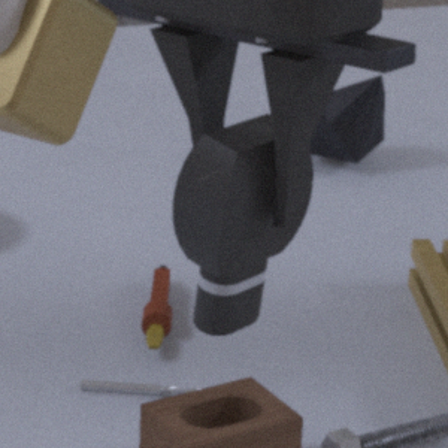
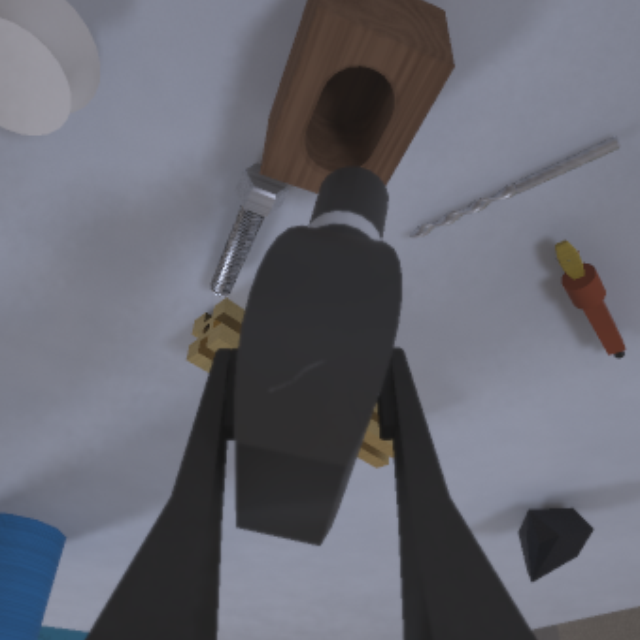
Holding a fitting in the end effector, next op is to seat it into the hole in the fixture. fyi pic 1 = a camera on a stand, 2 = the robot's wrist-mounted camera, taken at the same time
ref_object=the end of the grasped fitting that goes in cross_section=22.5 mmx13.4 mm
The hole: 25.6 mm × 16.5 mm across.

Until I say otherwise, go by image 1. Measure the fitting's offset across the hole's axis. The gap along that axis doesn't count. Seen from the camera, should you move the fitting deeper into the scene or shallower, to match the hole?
Shallower

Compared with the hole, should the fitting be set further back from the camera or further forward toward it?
Further forward

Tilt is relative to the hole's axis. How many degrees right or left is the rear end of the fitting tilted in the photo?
4° right.

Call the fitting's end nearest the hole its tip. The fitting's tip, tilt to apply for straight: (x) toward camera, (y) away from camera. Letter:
x

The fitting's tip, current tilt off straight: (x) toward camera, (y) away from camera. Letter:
y

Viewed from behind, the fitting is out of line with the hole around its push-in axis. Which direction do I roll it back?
Clockwise

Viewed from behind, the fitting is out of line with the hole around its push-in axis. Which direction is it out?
Counterclockwise

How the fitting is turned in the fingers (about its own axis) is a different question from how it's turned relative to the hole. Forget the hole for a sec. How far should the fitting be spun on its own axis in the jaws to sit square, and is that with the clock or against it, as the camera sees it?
6 degrees against the clock

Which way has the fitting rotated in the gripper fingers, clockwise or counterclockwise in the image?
Clockwise
